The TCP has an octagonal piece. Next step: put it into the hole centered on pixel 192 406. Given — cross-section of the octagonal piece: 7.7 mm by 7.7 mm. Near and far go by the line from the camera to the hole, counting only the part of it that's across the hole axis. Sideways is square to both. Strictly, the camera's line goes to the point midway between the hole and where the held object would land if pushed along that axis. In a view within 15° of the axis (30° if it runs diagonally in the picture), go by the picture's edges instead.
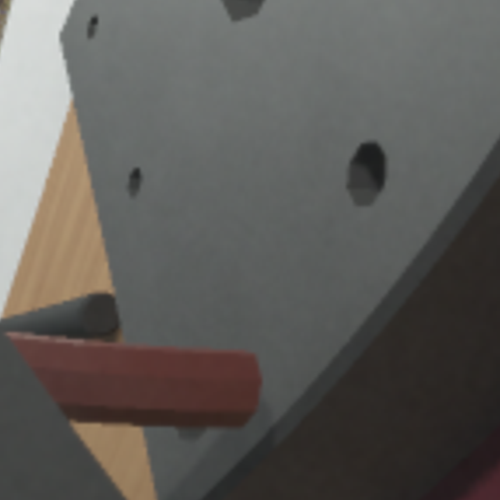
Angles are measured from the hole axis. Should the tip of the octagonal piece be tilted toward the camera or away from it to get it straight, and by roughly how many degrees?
Away from the camera, 4.3°
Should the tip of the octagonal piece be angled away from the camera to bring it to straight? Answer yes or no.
yes
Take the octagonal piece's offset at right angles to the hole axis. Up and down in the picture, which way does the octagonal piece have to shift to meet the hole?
Down
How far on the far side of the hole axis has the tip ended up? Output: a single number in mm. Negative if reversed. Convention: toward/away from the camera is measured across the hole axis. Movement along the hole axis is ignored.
-19.7
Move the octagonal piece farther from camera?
Yes
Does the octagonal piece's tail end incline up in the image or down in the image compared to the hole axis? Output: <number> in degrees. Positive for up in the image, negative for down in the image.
+1.0
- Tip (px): (242, 388)
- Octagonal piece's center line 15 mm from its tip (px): (96, 382)
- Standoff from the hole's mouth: 5.2 mm
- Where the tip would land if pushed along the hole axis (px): (287, 388)
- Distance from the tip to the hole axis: 19.8 mm
